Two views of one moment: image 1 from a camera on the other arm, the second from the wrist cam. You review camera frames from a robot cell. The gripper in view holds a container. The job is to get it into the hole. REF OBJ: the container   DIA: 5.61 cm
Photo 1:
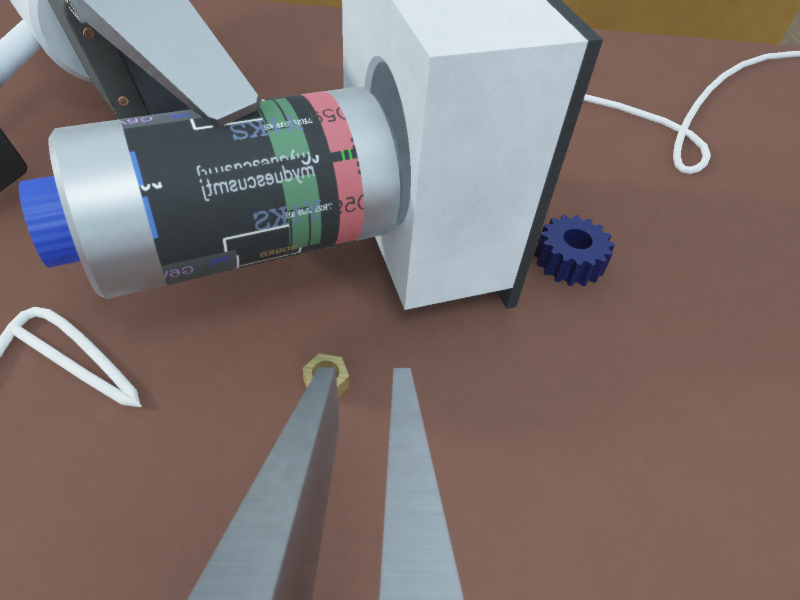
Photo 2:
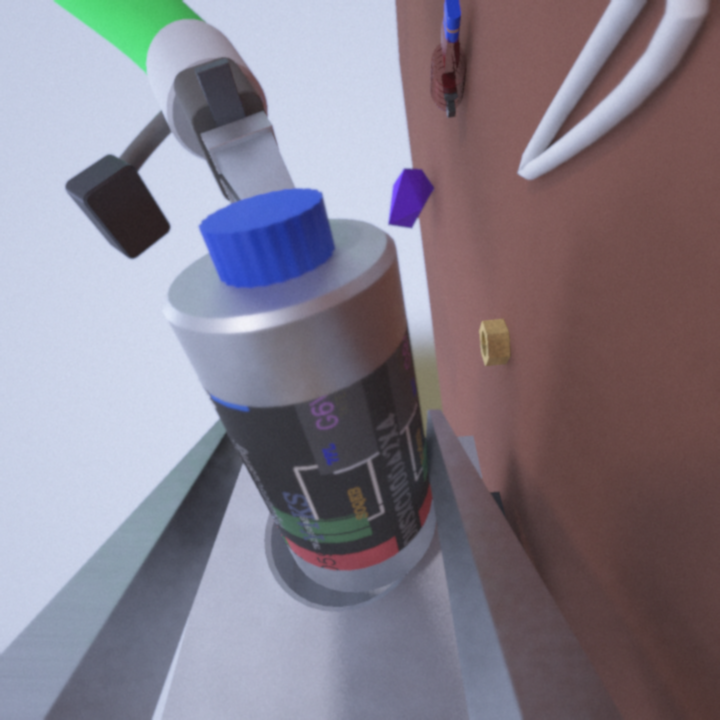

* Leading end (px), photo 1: (374, 162)
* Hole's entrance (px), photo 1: (385, 143)
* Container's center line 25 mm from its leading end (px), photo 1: (312, 173)
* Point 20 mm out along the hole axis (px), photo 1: (333, 150)
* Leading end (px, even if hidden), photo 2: (361, 518)
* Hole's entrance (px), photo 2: (342, 522)
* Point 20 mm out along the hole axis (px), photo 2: (332, 496)
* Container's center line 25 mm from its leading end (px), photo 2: (348, 476)
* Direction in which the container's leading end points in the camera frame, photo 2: [0.19, 0.79, 0.58]
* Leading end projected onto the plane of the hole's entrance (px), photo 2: (363, 523)
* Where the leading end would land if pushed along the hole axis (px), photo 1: (383, 160)

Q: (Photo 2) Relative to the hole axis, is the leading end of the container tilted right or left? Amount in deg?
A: 0°

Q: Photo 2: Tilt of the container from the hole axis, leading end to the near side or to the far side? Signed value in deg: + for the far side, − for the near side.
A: -7

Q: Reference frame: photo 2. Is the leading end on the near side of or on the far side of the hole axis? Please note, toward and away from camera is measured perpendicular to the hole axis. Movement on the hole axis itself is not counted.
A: Near side

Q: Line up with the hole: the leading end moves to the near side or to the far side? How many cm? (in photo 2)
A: Far side, 0.34 cm

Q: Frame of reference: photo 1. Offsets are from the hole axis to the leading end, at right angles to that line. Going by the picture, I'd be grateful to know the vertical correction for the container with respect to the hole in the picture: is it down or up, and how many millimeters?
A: Up, 6.2 mm

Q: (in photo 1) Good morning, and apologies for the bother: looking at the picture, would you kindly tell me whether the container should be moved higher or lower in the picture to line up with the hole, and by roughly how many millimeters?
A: Higher, by 6.2 mm
